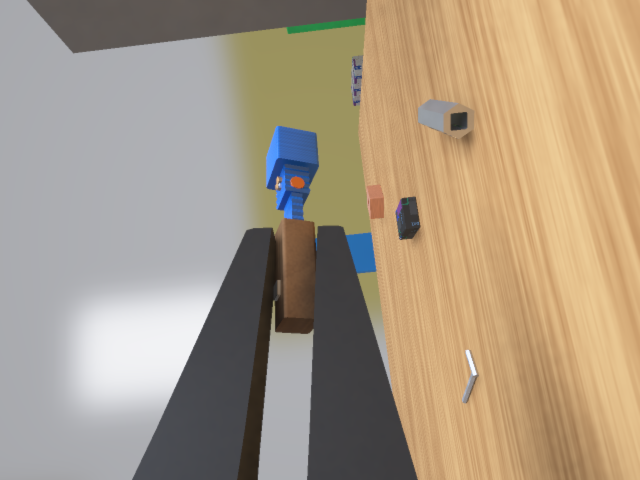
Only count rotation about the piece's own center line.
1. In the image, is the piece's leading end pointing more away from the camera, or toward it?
away
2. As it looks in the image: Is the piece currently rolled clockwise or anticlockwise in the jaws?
clockwise
